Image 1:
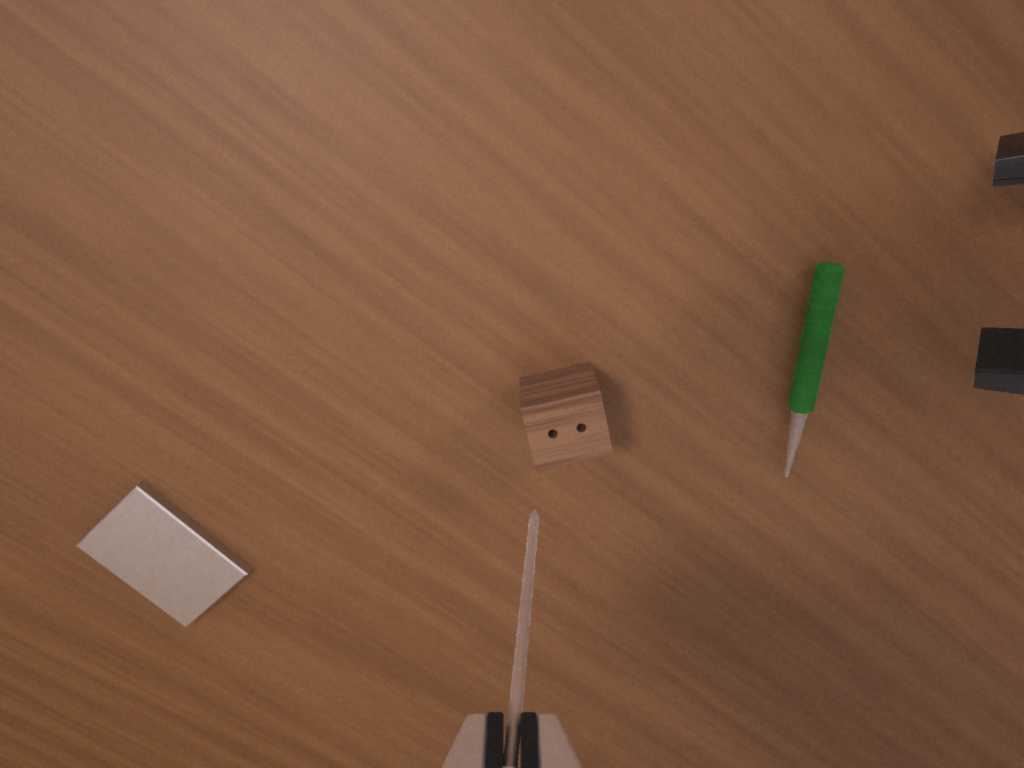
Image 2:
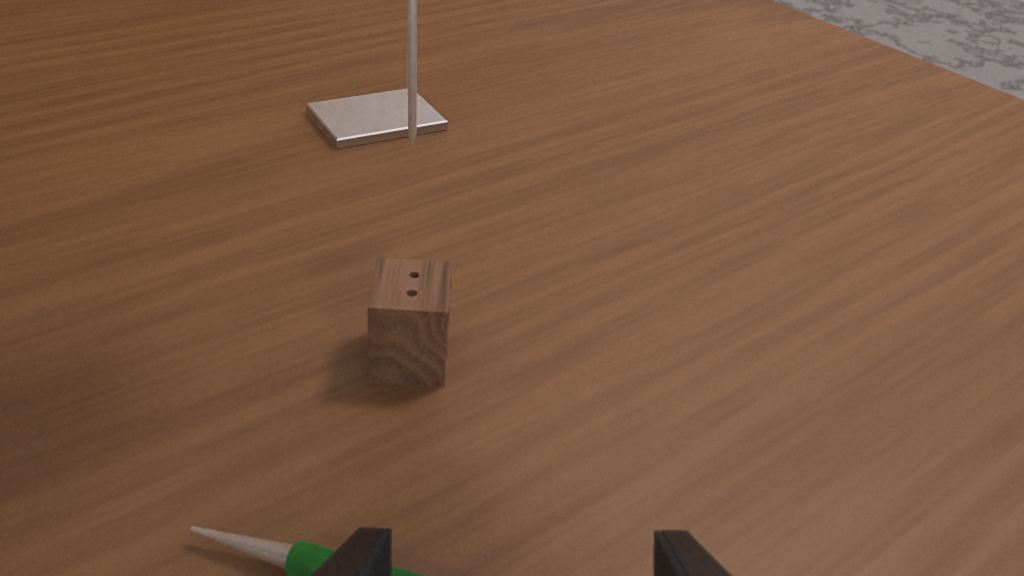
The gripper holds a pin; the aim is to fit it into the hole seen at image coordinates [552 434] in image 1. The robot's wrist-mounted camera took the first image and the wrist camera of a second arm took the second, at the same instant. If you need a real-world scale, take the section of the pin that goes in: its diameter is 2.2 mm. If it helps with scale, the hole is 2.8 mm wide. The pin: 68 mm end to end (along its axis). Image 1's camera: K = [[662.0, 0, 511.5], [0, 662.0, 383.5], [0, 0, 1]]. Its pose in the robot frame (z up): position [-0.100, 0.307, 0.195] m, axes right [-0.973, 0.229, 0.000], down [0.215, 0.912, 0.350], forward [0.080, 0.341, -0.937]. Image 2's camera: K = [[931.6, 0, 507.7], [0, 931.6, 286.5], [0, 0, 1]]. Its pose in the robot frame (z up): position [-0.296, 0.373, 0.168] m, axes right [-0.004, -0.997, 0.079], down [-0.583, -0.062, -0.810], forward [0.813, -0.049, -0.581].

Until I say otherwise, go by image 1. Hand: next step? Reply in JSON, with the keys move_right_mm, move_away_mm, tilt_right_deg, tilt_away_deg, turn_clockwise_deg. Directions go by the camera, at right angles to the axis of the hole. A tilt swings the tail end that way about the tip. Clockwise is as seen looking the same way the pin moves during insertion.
{"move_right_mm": 6.4, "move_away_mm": -2.6, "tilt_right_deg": 5, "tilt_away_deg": -2, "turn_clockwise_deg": 0}
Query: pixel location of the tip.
[535, 509]
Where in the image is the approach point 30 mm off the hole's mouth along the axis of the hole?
[560, 486]
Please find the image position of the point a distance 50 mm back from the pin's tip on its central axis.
[518, 680]
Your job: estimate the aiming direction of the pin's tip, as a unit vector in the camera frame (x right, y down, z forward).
[0.09, -0.39, 0.92]
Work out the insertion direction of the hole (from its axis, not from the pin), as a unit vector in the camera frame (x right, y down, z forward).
[0.00, -0.35, 0.94]
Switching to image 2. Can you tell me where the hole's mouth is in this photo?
[414, 274]
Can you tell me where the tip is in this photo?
[412, 145]
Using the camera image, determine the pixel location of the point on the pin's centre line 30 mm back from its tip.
[412, 24]
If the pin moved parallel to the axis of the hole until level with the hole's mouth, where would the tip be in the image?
[409, 260]
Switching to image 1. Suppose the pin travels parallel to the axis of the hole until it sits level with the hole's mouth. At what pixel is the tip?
[531, 444]
